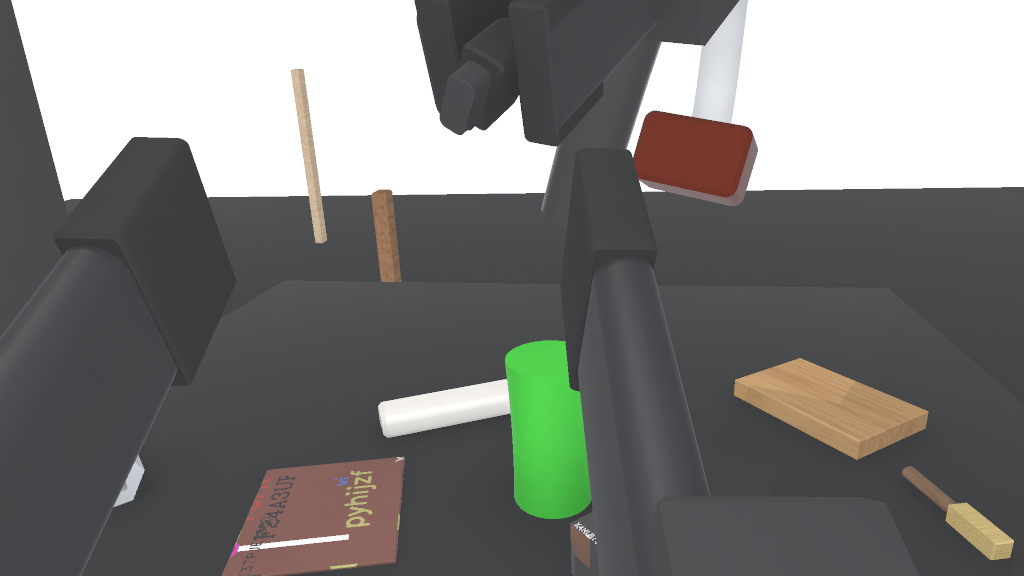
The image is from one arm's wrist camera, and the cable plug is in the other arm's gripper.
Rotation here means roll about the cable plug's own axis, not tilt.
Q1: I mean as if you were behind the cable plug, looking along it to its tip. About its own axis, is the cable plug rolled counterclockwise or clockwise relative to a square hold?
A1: Counterclockwise
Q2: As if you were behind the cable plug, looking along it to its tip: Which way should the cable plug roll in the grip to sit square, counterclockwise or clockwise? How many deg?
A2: Clockwise, 26°
